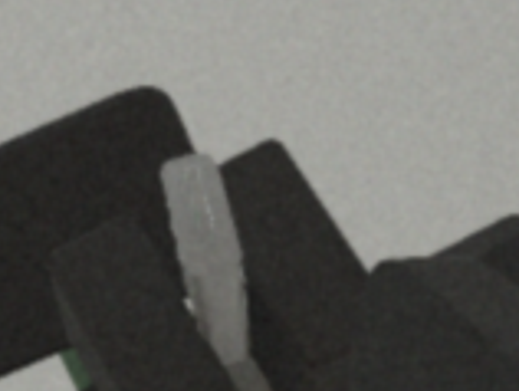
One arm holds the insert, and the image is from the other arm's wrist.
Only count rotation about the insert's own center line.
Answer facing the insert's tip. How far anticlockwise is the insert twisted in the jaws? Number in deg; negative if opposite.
-16

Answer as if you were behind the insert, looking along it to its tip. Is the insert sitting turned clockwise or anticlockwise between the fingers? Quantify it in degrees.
Anticlockwise, 16 degrees

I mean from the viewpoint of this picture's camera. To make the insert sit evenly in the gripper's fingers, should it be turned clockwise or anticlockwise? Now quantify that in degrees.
Anticlockwise, 16 degrees
